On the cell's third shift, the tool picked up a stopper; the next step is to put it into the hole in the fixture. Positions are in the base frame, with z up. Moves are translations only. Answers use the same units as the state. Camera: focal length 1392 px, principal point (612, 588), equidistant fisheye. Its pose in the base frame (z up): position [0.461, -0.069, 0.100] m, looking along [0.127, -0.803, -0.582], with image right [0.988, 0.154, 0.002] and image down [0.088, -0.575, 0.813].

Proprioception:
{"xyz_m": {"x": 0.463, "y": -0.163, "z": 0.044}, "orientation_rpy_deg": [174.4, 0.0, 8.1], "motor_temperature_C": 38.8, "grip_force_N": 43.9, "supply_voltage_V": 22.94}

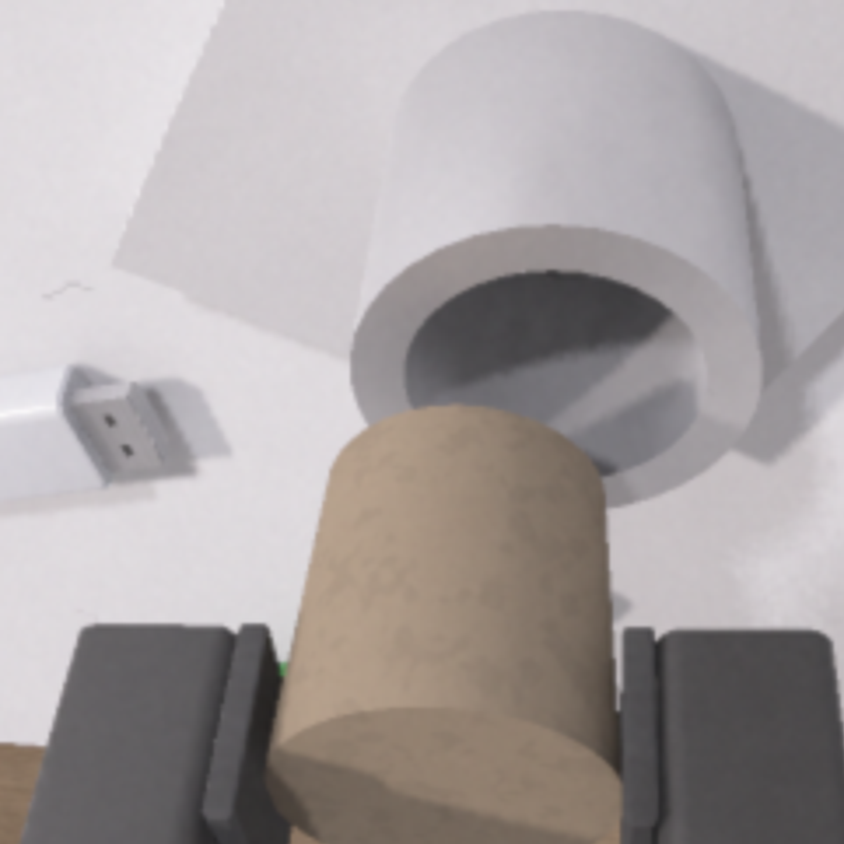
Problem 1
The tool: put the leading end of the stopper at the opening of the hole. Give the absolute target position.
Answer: {"x": 0.470, "y": -0.156, "z": 0.036}
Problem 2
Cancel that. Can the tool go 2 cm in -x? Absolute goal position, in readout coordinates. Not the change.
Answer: {"x": 0.443, "y": -0.163, "z": 0.044}
